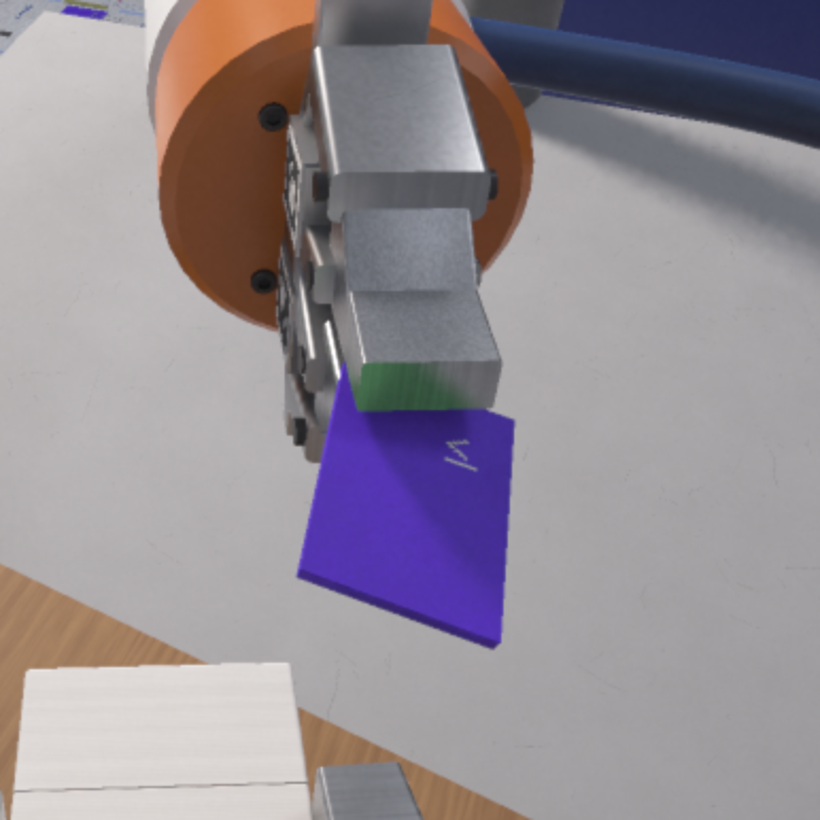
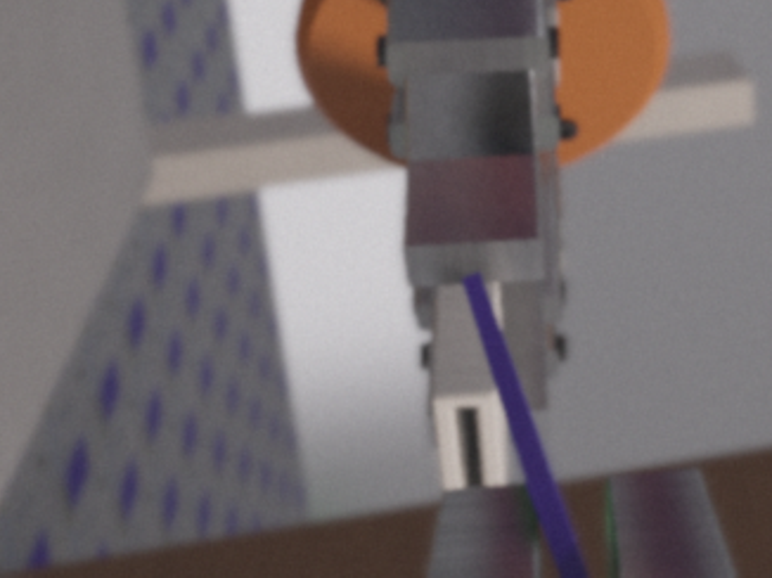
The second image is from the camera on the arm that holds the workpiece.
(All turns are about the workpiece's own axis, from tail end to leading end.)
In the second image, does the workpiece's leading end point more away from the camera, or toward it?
away
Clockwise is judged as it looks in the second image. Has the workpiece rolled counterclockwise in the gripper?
yes
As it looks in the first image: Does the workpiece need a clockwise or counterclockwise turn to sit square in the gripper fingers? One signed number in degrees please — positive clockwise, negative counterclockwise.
-14
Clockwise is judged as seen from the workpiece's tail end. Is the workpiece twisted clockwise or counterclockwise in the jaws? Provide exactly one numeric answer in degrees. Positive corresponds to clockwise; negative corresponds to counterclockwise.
-14
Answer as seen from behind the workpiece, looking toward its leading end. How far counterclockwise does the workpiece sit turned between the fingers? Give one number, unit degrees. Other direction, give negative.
+14
